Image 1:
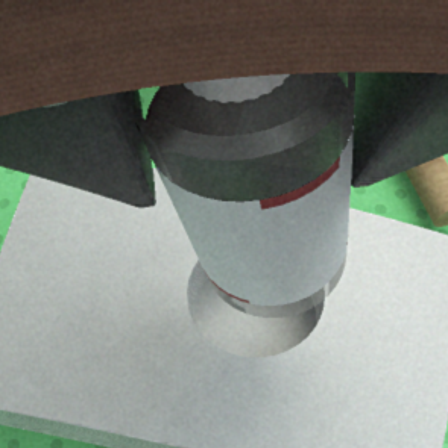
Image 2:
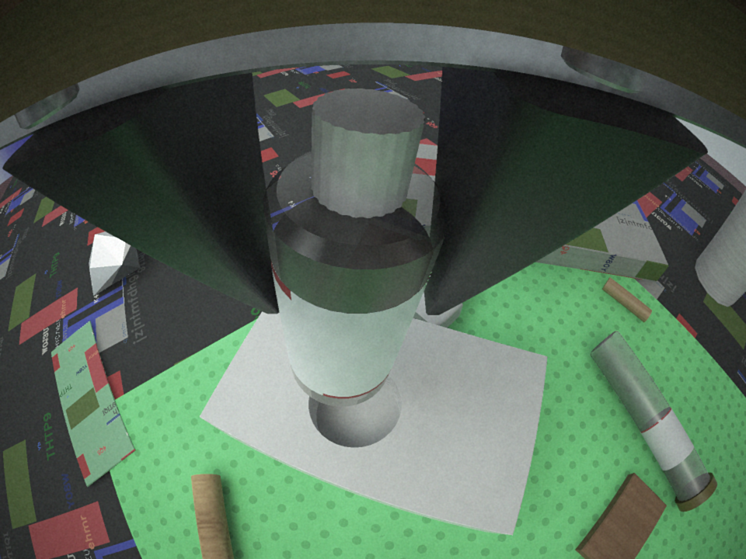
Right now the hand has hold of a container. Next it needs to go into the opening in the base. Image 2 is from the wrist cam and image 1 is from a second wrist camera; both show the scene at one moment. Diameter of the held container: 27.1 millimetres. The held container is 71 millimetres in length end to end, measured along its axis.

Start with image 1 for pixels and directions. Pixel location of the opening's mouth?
[256, 292]
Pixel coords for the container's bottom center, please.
[275, 256]
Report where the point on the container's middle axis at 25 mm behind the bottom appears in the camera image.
[263, 193]
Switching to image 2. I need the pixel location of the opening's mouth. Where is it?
[354, 402]
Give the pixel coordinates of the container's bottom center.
[340, 361]
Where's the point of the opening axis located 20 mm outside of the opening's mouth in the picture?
[350, 380]
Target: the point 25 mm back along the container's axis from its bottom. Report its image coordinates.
[345, 314]
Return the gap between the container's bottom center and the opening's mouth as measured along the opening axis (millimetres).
26
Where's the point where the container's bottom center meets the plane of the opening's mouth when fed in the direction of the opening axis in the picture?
[347, 393]
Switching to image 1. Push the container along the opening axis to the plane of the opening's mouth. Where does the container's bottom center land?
[268, 304]
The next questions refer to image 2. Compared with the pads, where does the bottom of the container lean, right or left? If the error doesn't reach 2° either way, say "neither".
Left
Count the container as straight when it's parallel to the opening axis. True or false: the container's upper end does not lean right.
false
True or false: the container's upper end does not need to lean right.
true
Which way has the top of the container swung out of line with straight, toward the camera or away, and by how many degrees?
Toward the camera, 2°
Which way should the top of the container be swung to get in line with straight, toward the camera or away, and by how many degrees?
Away from the camera, 2°
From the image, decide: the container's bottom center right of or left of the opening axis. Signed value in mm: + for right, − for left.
-2
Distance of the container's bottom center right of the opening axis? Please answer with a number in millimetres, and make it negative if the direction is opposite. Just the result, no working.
-2
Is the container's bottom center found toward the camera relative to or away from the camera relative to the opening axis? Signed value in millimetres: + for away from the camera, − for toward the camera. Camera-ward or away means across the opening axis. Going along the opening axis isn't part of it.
4
